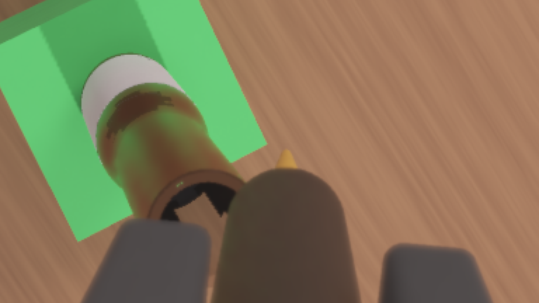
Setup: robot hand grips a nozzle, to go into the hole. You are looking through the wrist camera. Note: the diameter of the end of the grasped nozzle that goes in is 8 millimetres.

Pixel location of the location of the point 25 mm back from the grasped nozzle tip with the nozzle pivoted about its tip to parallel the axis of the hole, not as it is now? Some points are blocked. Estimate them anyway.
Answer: (322, 189)
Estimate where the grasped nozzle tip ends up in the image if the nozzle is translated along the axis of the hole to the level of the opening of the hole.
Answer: (282, 151)
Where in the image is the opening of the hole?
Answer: (205, 229)
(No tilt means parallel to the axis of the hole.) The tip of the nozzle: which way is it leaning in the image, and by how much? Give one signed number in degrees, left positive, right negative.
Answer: -12°
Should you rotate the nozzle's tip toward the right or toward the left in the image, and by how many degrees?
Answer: Toward the left, 12°
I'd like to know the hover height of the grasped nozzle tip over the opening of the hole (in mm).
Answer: 2.9
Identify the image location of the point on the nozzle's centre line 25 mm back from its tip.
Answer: (286, 184)
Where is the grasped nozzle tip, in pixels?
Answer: (286, 154)
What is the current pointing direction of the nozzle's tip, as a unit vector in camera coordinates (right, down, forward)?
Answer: [-0.02, -0.02, 1.00]
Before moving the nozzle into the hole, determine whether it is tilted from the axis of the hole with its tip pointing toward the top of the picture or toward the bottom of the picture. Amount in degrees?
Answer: 2° down
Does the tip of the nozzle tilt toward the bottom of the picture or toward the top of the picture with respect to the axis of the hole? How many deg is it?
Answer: 2° down
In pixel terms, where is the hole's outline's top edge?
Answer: (205, 182)
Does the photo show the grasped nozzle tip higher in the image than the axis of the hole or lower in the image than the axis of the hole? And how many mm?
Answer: 11.8 mm higher
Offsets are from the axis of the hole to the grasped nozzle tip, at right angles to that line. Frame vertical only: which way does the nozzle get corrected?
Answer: Toward the bottom
